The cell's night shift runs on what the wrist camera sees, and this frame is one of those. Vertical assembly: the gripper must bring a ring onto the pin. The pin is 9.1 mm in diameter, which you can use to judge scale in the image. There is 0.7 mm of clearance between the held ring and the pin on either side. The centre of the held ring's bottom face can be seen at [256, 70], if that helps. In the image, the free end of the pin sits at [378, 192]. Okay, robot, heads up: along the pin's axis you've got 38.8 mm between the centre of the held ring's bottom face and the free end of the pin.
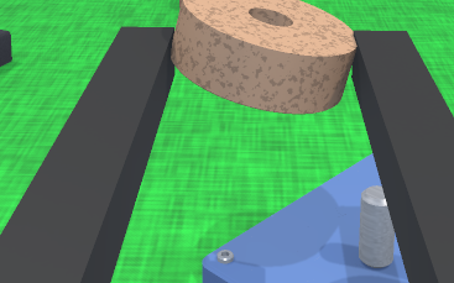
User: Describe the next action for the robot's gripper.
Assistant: Swing the ring's back end 13.6 deg left, pivoting on its lower end. Shift the ring 30.7 mm right and 17.3 mm to the far side. Then slide it straight on.

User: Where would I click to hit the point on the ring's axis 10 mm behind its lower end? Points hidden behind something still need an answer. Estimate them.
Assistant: [267, 30]

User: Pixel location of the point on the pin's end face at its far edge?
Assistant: [378, 185]

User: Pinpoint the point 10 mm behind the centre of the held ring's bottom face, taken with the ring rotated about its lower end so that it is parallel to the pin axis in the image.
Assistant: [256, 29]

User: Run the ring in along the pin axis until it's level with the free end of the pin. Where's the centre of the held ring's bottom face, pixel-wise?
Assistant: [254, 222]

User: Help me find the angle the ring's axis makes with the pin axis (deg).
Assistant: 13.6 deg
